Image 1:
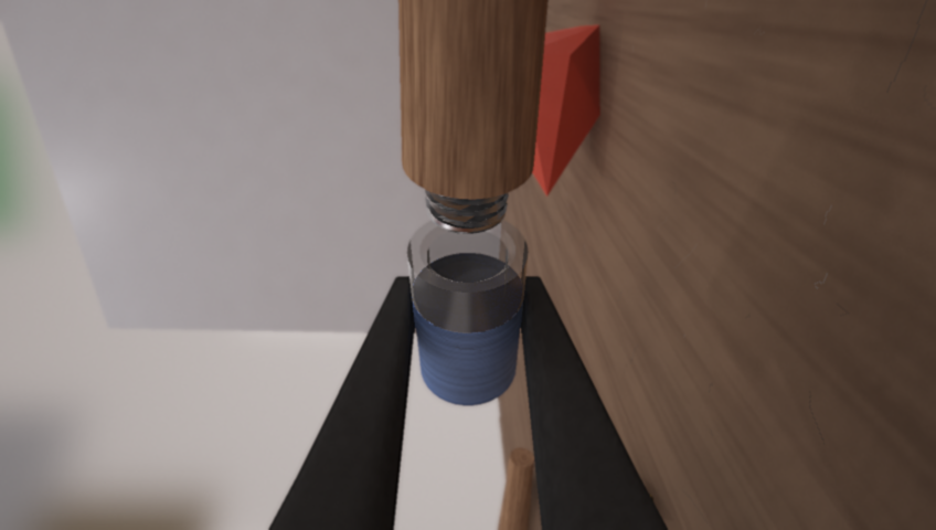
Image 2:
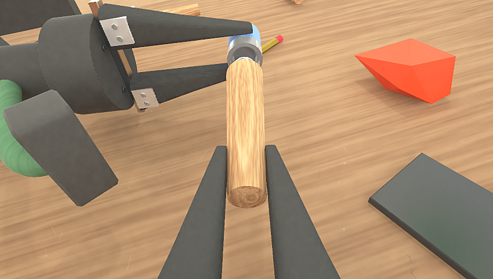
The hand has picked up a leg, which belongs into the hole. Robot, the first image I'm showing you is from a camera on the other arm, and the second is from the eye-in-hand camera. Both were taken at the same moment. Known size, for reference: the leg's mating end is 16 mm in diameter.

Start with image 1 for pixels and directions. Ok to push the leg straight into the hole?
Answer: Yes. It's lined up and straight, so guide it straight in.
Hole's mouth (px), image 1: (467, 248)
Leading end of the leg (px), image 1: (466, 210)
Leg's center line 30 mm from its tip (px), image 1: (471, 53)
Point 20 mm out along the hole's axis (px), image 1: (467, 165)
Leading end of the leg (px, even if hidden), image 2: (244, 67)
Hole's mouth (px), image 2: (244, 60)
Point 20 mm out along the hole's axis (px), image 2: (245, 74)
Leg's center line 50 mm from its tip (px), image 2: (245, 113)
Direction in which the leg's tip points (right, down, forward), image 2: [-0.02, -0.70, 0.71]
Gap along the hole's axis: 10 mm
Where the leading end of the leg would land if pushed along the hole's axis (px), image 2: (244, 60)
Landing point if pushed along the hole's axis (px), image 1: (466, 250)
